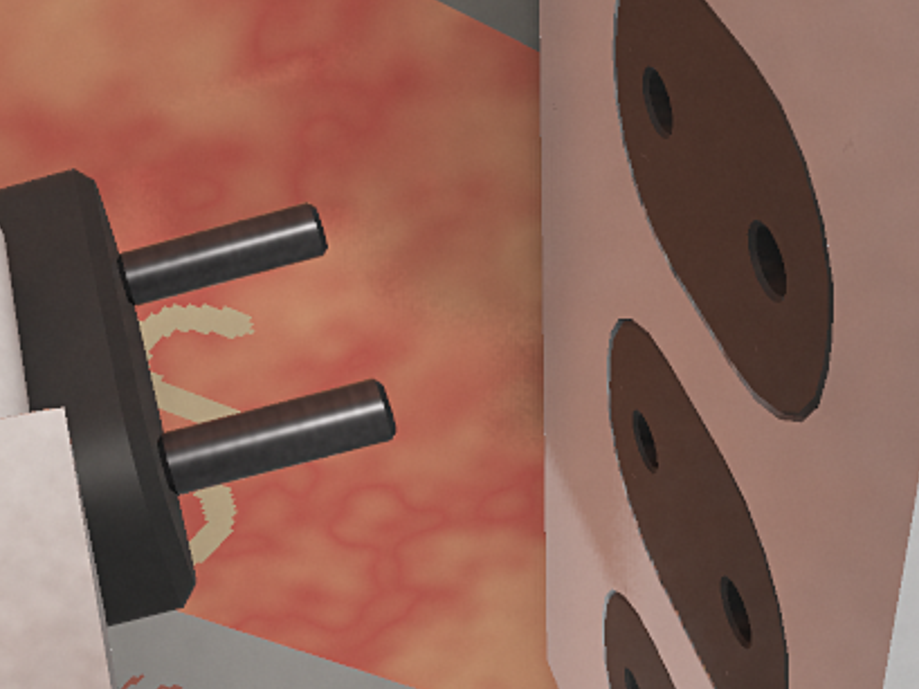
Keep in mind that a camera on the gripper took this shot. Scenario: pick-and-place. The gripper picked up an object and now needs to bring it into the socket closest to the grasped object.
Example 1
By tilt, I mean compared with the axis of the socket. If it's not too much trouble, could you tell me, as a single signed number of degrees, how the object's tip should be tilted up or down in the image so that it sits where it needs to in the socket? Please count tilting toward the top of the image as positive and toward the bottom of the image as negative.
-4°
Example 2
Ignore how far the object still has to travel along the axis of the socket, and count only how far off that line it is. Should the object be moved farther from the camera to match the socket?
Yes
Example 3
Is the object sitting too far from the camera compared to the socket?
No
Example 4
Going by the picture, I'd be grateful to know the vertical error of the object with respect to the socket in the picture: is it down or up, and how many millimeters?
Down, 5 mm
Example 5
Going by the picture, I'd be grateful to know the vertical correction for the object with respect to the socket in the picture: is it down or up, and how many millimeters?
Up, 5 mm
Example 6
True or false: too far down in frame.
True
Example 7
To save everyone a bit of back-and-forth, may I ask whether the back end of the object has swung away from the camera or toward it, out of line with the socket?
Away
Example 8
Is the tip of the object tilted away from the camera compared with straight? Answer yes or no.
no
